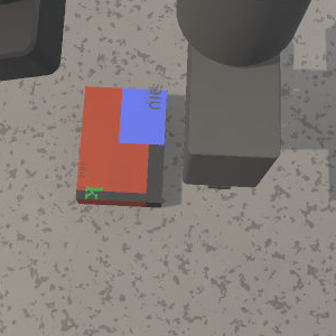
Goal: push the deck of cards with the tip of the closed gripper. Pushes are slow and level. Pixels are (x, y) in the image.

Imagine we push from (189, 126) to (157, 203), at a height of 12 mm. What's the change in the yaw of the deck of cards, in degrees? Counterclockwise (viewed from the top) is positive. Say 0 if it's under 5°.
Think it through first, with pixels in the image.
In the image, it goes mostly down.
The center of mass is at (123, 146).
The push's line passes right of the center of mass.
Pushing down, right of the center of mass, turns it clockwise.
Answer: -8
